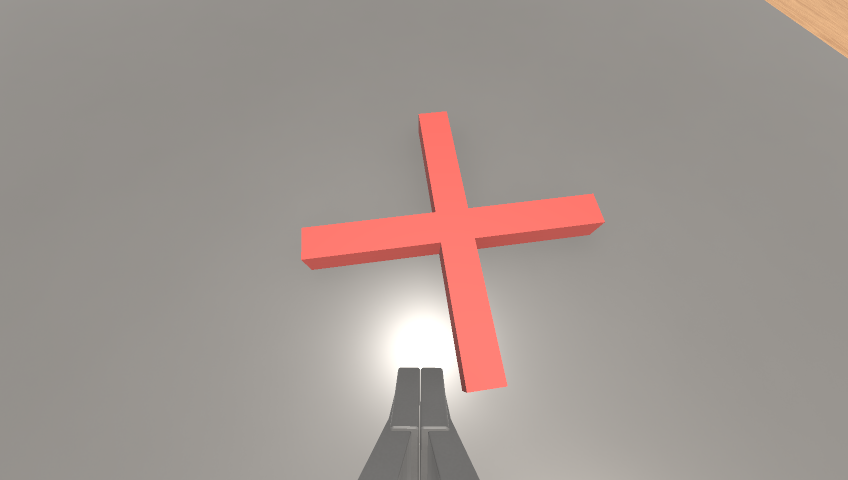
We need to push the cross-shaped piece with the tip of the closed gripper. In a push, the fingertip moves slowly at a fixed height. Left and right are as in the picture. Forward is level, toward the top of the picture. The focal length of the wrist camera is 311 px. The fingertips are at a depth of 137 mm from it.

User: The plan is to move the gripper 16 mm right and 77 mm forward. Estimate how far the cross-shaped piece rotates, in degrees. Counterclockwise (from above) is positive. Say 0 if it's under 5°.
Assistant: 0

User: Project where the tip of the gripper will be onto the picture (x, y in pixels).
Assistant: [449, 233]
